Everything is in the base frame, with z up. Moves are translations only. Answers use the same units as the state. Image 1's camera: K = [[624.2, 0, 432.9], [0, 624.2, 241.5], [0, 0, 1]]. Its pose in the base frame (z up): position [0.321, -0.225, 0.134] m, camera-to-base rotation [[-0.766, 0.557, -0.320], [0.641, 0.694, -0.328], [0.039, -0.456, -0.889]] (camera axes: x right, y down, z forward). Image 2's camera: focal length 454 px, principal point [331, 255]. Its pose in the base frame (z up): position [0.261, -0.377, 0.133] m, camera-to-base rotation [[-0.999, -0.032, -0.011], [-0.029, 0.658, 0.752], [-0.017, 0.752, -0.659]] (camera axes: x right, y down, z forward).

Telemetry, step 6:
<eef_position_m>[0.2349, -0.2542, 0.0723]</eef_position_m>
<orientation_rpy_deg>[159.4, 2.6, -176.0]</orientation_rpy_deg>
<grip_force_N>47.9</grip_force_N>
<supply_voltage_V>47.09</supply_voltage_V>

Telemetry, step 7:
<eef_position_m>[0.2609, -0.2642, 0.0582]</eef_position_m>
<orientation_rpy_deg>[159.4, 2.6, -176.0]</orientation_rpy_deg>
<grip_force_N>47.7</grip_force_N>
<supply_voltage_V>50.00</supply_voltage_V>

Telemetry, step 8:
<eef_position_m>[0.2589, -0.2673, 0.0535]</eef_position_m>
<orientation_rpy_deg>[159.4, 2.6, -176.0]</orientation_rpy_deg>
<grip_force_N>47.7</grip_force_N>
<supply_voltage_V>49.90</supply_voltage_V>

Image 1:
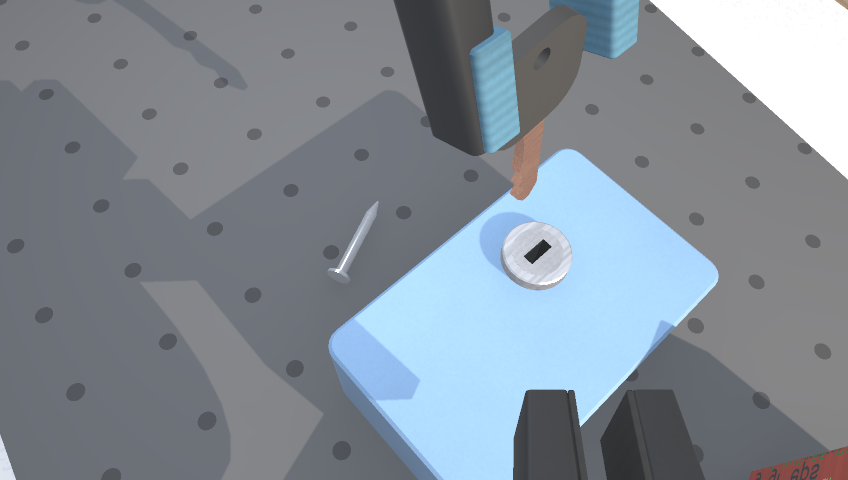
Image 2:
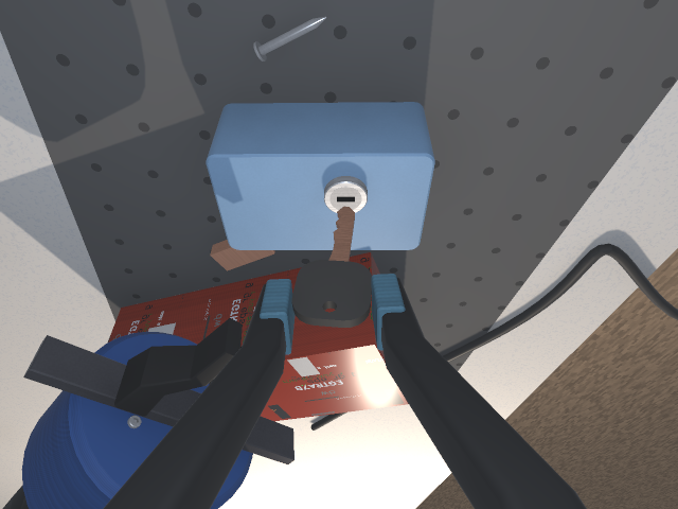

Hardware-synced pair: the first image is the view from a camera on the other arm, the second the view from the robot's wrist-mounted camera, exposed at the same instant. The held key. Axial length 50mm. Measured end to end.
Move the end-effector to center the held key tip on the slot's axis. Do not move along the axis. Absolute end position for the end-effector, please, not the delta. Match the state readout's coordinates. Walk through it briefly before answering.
Now at [0.2589, -0.2673, 0.0535]
Move by [-0.0002, 0.0090, 0.0000]
x: 0.2589 - 0.0002 = 0.2587
y: -0.2673 + 0.0090 = -0.2583
z: 0.0535 + 0.0000 = 0.0535
Answer: [0.2587, -0.2583, 0.0535]

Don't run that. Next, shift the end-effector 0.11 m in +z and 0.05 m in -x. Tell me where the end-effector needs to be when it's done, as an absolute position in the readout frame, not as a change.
[0.2089, -0.2673, 0.1635]

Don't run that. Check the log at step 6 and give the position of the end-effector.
[0.2349, -0.2542, 0.0723]
